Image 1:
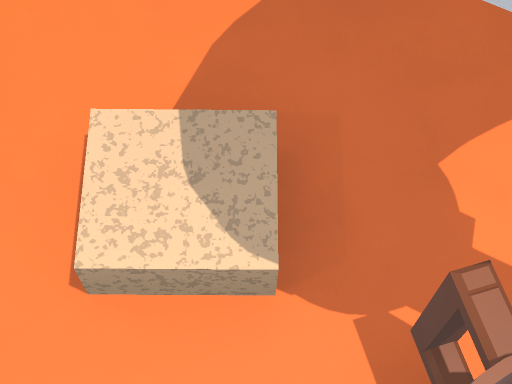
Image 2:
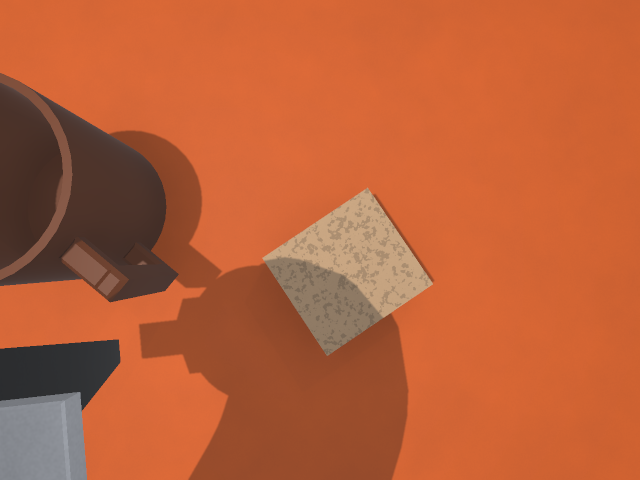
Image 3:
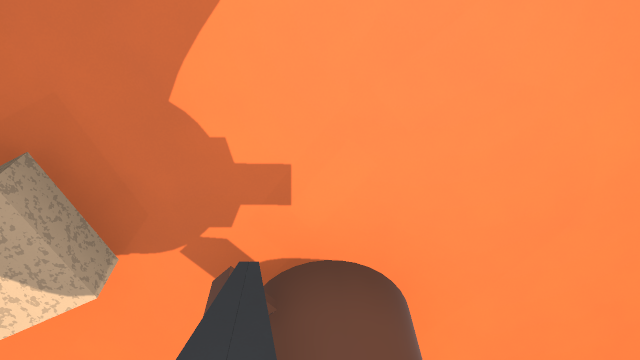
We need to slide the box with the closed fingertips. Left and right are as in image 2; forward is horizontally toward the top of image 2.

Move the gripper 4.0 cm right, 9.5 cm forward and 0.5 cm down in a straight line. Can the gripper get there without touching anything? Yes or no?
No
